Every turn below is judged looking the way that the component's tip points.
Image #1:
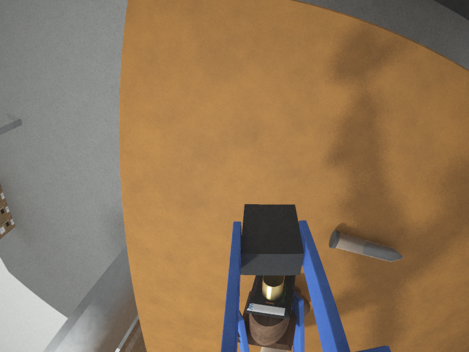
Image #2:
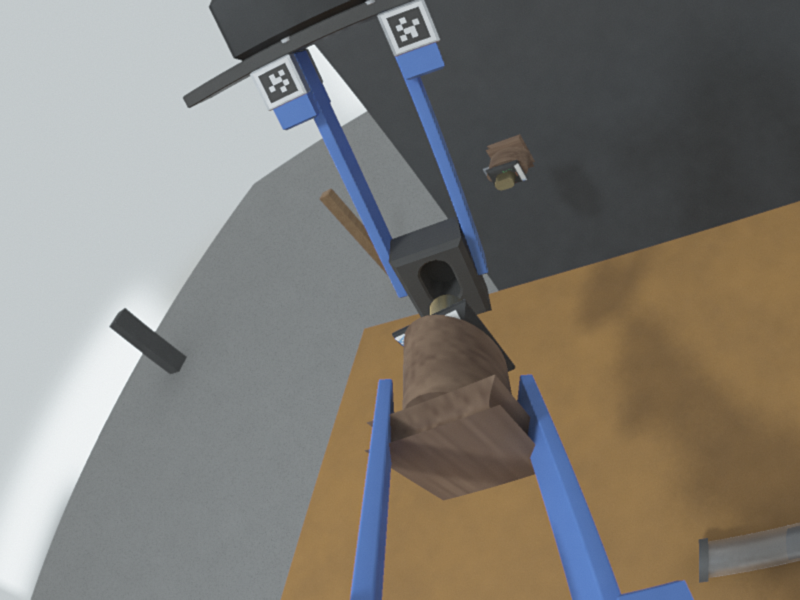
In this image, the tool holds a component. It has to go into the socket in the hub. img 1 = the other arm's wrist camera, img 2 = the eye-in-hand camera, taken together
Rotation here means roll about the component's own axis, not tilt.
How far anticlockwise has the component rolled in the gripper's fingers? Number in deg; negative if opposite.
32
